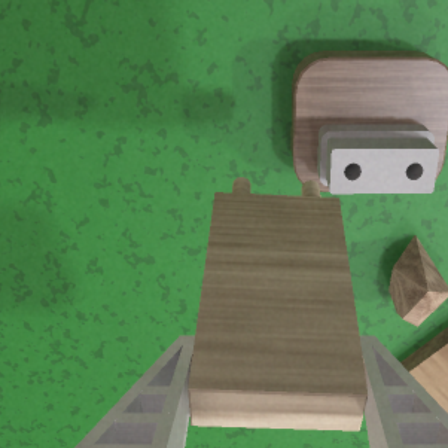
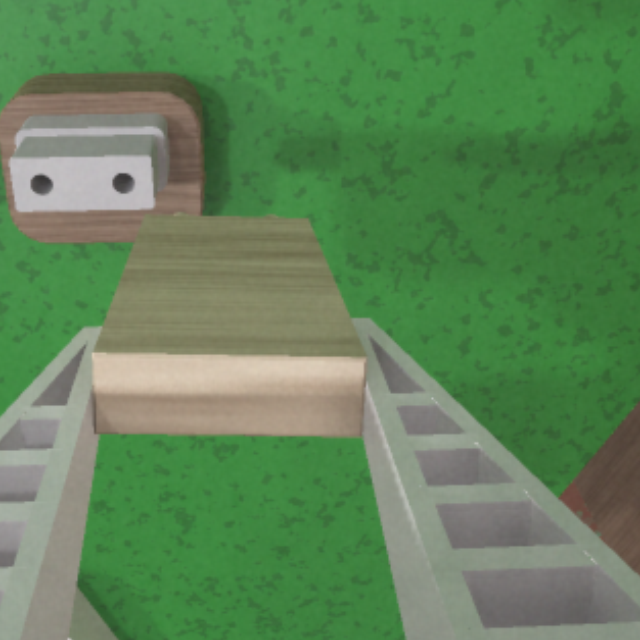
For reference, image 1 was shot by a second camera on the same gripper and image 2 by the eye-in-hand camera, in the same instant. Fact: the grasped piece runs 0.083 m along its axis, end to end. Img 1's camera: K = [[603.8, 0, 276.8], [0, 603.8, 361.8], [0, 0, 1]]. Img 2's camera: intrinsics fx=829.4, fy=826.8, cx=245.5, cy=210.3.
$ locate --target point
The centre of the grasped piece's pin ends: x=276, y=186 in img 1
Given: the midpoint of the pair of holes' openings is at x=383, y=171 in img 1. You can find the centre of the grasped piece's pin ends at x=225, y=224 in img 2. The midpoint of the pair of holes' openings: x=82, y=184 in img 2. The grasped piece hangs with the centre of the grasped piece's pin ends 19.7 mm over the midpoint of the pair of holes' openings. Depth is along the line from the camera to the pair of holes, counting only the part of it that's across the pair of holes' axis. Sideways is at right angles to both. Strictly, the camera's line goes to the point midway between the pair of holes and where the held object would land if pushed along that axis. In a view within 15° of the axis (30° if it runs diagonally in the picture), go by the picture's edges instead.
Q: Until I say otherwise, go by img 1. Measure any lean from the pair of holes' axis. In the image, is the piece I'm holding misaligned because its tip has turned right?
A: Yes

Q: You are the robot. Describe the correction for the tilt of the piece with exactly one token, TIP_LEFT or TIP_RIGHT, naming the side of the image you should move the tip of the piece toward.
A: TIP_LEFT

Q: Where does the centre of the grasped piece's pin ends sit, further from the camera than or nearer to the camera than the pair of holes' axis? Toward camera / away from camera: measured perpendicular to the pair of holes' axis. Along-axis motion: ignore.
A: Nearer

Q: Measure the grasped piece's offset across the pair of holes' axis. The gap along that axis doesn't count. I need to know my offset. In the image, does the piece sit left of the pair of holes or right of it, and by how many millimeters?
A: Left of it, 31 mm

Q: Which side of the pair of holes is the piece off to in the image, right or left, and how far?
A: Left, 31 mm

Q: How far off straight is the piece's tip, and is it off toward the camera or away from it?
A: 10.6°, toward the camera
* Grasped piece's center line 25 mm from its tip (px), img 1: x=276, y=235
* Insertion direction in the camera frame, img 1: [-0.02, -0.55, 0.84]
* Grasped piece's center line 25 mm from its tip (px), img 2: x=226, y=257
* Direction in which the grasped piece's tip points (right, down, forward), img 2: [-0.03, -0.23, 0.97]
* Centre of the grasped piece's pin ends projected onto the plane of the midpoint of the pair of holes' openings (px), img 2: x=226, y=187
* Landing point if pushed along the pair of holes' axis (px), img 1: x=274, y=166
